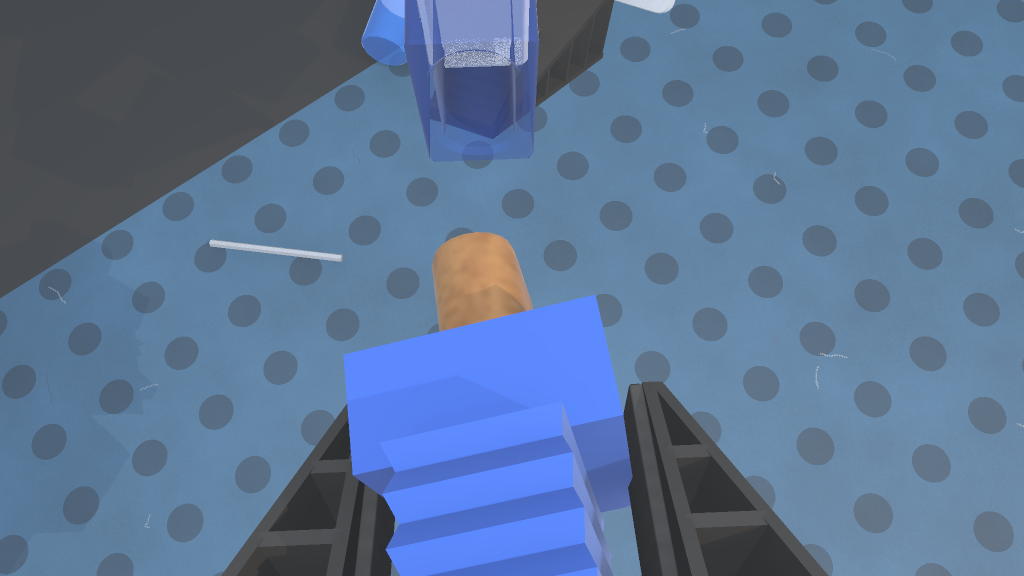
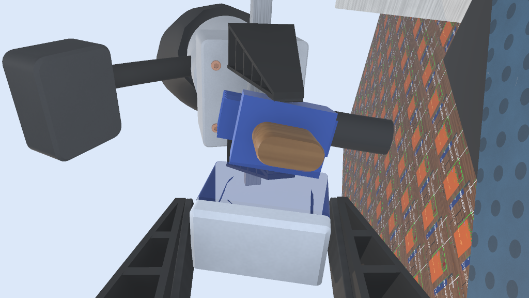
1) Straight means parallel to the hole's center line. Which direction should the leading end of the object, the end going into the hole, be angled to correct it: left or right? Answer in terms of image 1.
right

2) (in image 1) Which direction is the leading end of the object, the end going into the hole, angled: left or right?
left

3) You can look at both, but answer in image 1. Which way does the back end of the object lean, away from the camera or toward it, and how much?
Toward the camera, 14 degrees.

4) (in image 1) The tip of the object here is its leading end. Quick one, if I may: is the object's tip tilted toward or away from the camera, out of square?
Away

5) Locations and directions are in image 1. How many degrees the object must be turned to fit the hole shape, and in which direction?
9° clockwise

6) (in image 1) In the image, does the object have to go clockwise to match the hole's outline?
Yes.

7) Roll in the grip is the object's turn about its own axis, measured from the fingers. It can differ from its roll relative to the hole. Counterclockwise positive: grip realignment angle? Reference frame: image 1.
-10°

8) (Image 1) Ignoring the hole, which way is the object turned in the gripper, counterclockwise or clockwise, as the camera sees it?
It's turned counterclockwise in the gripper.

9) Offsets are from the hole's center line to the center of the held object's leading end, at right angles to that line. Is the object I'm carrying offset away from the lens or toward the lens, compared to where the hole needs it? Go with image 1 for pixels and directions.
It's offset away from the lens.

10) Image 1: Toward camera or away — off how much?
4.9 mm away from the camera.
